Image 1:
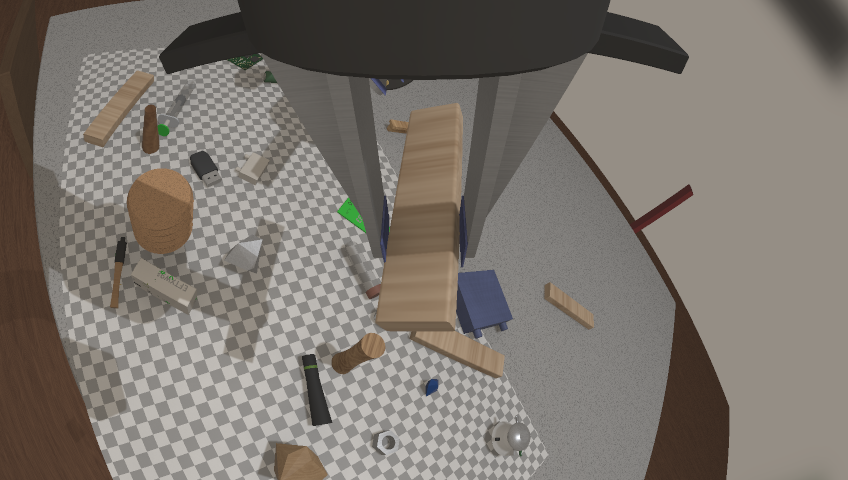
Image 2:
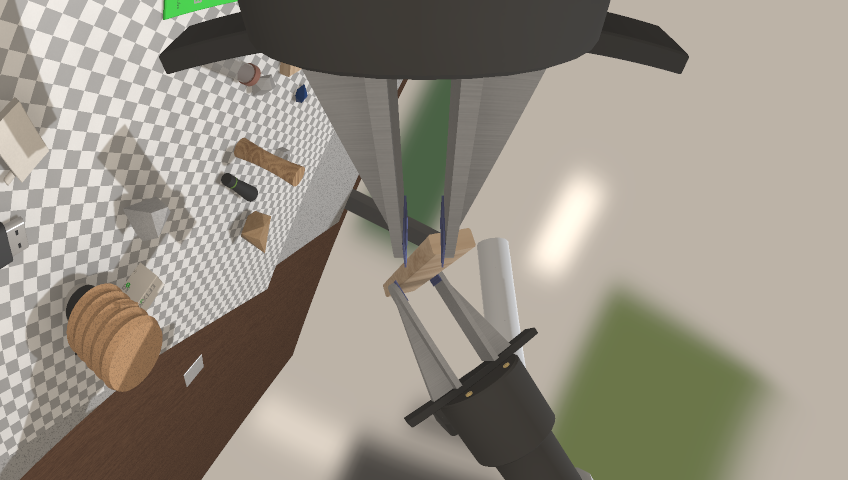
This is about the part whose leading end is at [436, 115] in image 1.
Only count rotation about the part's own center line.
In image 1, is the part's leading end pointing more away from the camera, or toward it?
away

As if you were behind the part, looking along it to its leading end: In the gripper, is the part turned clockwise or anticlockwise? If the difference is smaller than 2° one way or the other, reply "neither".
anticlockwise

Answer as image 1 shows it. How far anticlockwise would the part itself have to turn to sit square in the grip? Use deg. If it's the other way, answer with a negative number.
-17

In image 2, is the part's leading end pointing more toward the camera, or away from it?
toward
